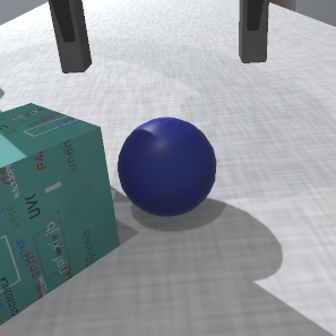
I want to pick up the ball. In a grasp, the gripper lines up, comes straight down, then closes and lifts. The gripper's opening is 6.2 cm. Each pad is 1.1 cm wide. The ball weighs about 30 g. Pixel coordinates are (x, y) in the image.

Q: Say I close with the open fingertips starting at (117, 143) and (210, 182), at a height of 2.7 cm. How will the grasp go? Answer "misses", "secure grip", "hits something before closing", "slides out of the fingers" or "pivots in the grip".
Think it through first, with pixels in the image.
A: Way in: clear.
The fingers overlap it by 1.9 cm from their tips.
Width at the pads: 4.3 cm
Once gripped, the pads press on it about 10° from head-on.
Weight: about 30 g
Center of mass: (167, 167), 0.4 cm horizontally from the middle of where it's gripped
The pads can hold that.
Answer: secure grip
